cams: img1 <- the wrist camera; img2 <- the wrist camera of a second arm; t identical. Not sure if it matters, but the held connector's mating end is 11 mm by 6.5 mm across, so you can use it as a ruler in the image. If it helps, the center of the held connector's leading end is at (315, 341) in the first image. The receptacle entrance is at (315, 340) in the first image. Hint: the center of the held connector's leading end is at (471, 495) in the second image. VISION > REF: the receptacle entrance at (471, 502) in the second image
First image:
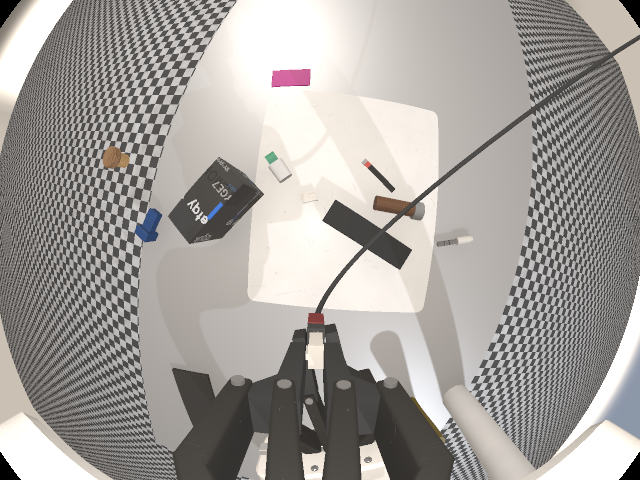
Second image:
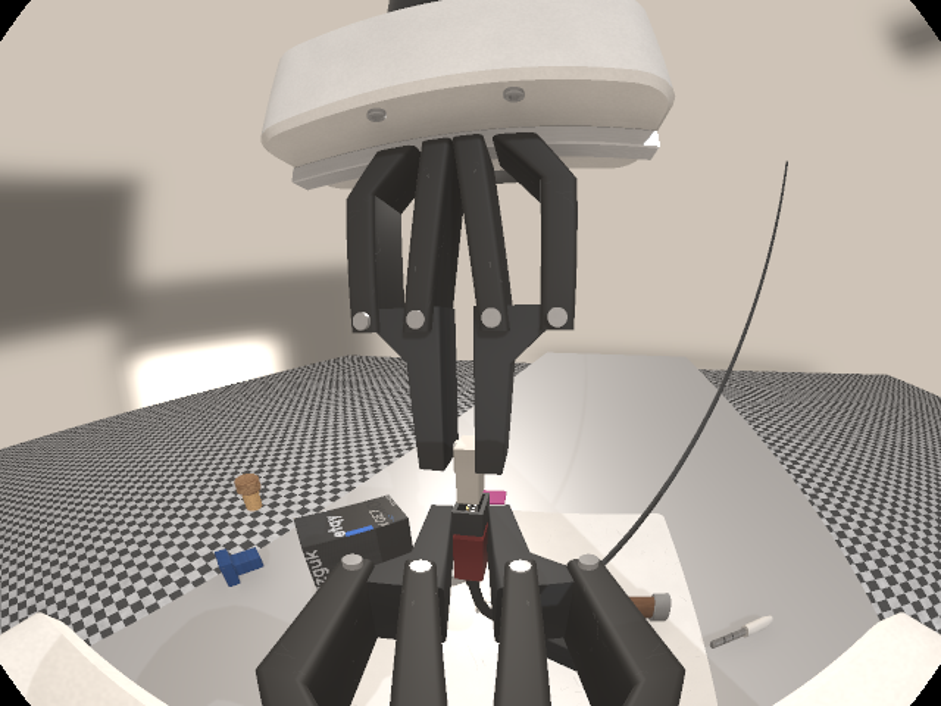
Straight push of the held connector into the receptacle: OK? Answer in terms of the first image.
Yes. It's lined up and straight, so slide it straight in.
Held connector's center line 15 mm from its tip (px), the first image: (315, 354)
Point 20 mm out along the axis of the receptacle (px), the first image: (315, 357)
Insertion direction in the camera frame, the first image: [-0.02, 0.00, 1.00]
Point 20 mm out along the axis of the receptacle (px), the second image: (470, 442)
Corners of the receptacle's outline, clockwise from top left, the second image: (464, 493), (485, 494), (479, 512), (456, 510)
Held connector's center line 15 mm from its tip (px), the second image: (470, 451)
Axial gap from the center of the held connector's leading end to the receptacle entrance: 2 mm
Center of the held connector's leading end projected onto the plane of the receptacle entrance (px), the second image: (471, 502)
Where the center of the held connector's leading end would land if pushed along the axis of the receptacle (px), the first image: (315, 340)
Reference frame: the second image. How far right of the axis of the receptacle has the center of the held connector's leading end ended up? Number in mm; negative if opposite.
0
